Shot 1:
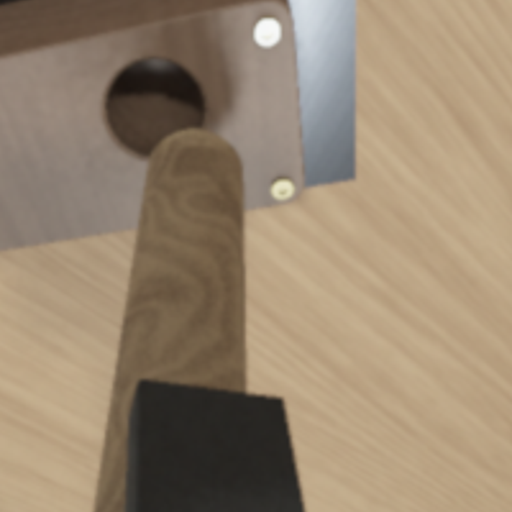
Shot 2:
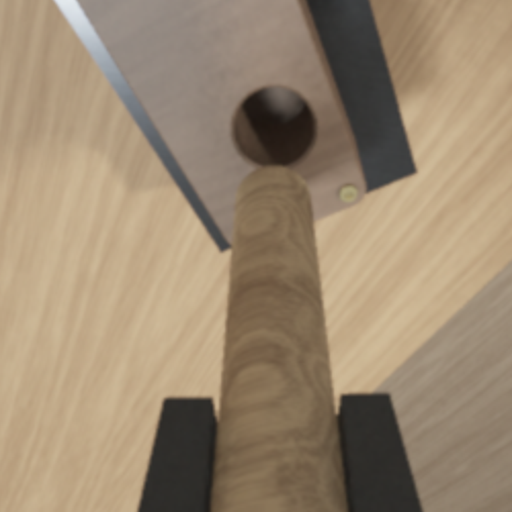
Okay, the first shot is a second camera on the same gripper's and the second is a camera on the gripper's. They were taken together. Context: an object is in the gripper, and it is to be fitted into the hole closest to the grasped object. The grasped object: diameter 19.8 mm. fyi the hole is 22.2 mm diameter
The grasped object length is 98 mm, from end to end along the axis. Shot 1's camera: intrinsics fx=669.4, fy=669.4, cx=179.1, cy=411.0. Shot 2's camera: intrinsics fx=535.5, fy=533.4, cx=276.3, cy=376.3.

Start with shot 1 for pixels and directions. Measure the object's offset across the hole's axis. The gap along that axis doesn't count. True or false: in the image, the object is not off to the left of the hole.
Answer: True
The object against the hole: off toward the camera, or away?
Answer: away
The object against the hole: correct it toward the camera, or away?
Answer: toward the camera
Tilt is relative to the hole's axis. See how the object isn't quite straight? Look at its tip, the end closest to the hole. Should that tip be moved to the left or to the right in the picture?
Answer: Left
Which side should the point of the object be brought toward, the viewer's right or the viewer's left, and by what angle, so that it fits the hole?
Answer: The viewer's left, 2°
